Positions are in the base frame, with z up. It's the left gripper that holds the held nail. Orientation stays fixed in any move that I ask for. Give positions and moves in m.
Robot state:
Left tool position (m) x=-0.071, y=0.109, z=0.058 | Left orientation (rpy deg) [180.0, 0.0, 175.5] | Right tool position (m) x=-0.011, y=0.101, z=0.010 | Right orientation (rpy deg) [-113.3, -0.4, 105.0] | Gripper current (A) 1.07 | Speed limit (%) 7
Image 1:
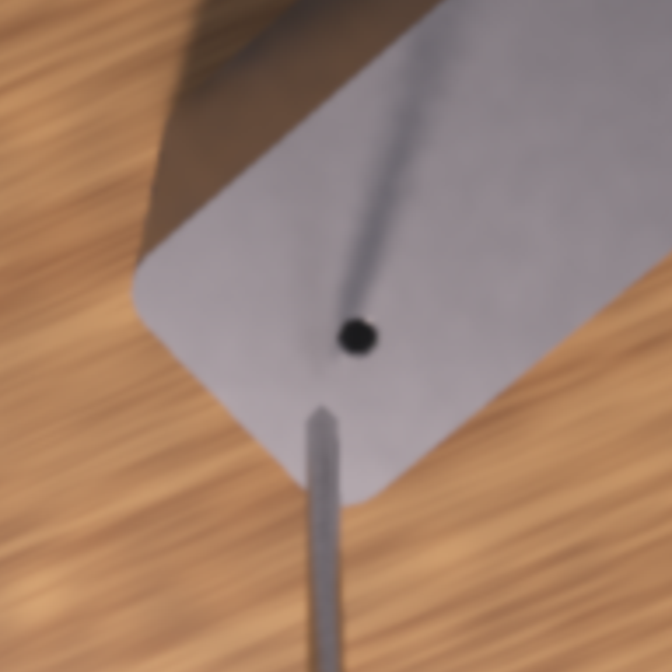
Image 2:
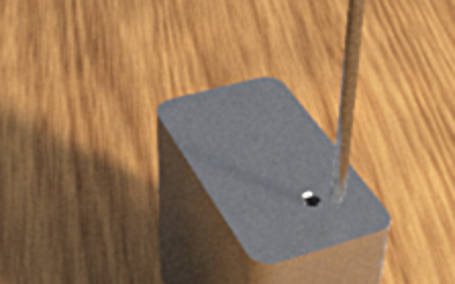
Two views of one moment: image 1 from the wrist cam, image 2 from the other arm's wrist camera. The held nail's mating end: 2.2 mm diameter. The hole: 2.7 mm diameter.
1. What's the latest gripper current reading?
1.07 A
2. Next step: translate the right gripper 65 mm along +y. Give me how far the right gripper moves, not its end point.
x=0.000, y=0.065, z=0.000
